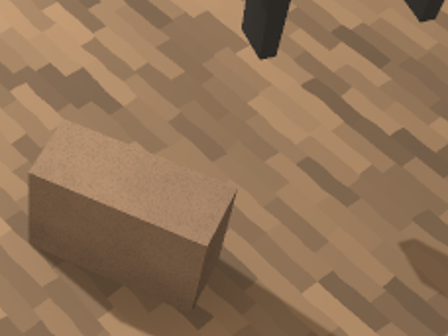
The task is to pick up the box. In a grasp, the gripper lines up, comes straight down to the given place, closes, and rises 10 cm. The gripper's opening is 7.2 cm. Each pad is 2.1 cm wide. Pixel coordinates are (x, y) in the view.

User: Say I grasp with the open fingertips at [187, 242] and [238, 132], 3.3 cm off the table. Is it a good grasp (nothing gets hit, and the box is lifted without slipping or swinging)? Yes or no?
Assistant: No
